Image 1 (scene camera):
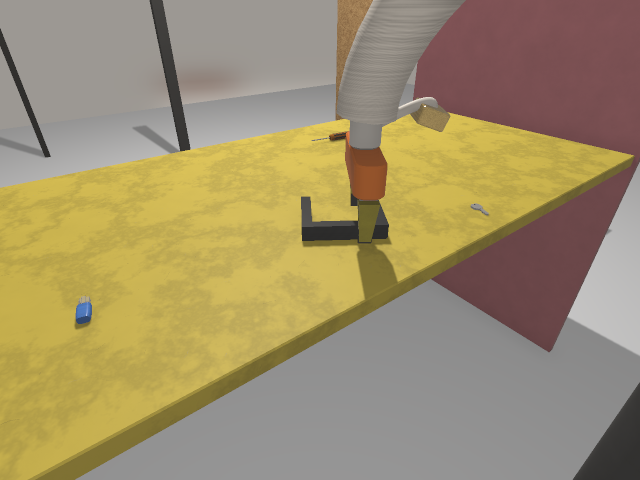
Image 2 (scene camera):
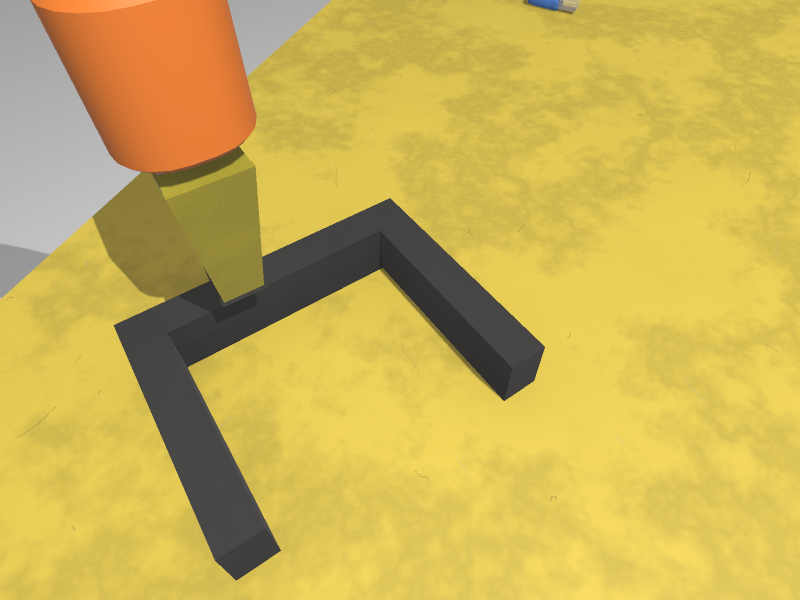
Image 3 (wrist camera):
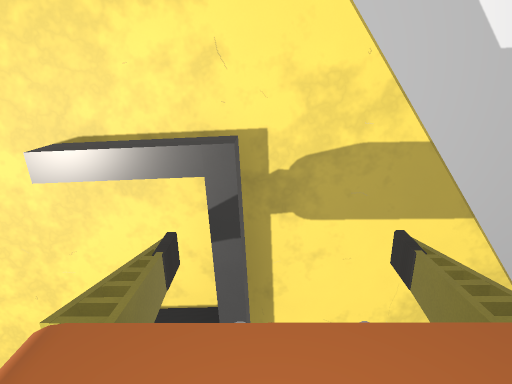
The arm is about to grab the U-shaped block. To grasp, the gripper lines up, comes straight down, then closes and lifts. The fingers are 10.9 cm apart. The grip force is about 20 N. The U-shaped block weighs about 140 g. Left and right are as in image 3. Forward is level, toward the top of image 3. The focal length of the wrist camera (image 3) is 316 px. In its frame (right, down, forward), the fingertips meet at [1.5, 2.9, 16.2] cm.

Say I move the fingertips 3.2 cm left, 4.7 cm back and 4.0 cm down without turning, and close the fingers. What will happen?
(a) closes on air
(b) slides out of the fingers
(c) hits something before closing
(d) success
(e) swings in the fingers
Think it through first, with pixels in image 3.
Open fingertips: [153, 280] and [312, 279]
Their height above the table: 0.6 cm
Way in: clear.
The fingers overlap it by 2.1 cm from their tips.
Width at the pads: 1.7 cm
Once gripped, the pads press on it head-on.
Weight: about 140 g
Center of mass: [179, 252], 4.2 cm horizontally from the middle of where it's gripped
The pads can hold that.
Answer: d

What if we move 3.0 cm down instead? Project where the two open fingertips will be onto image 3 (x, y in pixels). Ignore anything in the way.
[191, 223] and [372, 222]
